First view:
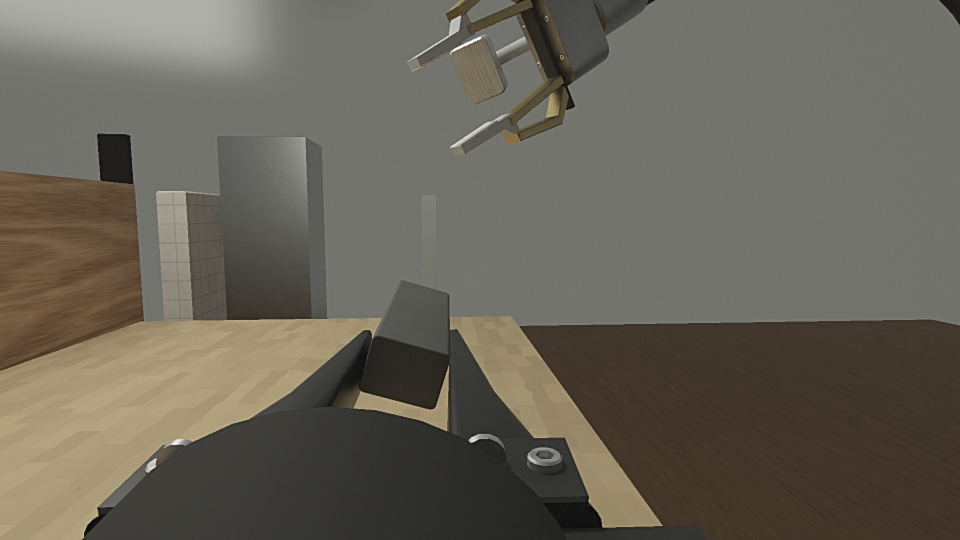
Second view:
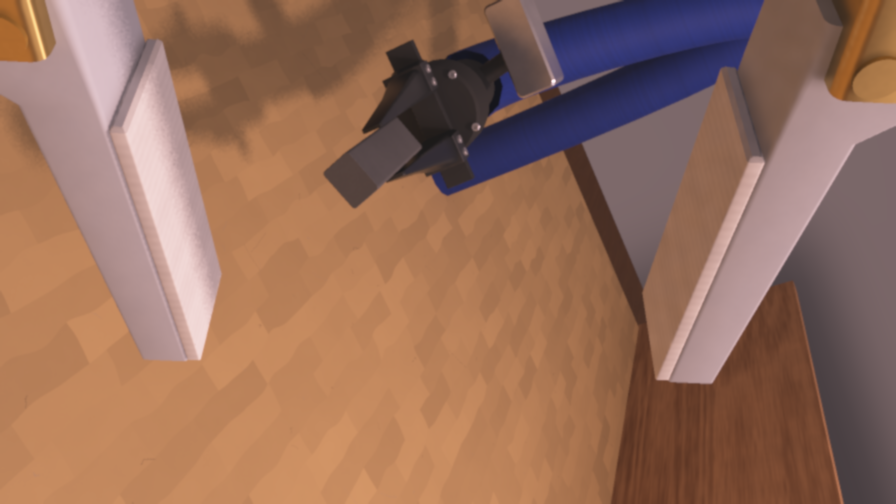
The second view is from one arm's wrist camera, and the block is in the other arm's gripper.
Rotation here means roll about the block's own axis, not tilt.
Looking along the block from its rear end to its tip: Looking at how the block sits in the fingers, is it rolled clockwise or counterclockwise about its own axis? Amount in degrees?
17° clockwise
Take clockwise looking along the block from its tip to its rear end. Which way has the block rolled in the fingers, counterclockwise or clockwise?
Counterclockwise
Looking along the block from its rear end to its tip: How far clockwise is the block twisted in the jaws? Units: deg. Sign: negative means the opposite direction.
17
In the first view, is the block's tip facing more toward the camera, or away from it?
Away
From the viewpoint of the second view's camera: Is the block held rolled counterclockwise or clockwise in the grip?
Counterclockwise
